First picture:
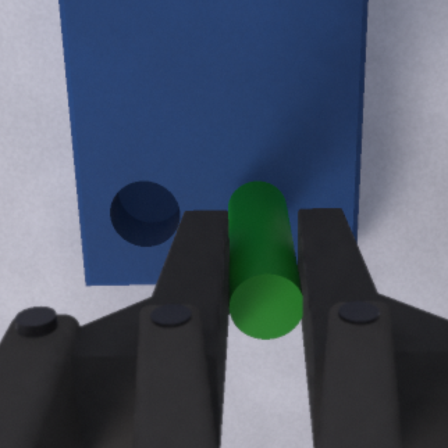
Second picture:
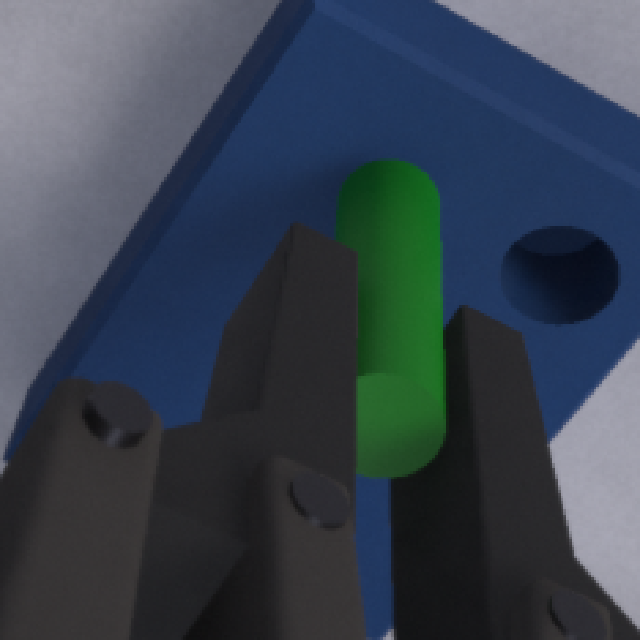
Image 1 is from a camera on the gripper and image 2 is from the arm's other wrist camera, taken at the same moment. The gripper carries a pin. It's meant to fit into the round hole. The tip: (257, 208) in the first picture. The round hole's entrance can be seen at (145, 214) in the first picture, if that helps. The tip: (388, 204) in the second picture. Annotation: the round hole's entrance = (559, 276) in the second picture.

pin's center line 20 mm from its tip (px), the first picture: (261, 256)
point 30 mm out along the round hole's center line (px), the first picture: (127, 281)
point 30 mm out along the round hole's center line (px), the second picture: (576, 471)
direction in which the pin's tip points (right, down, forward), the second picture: [0.04, -0.37, 0.93]
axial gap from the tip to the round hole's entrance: 1.5 mm
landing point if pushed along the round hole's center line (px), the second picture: (389, 196)
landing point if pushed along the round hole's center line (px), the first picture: (257, 205)
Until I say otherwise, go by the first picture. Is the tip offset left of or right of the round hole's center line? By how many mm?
20.1 mm right
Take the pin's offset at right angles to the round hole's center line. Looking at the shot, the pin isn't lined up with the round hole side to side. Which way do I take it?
Left
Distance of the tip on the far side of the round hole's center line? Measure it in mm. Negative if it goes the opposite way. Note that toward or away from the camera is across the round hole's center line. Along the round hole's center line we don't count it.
-3.6
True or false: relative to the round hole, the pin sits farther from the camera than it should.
False
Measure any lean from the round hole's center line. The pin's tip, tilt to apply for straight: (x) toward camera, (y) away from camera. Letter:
y
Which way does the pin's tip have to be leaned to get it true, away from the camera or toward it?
Away
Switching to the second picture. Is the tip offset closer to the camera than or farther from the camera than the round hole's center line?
closer
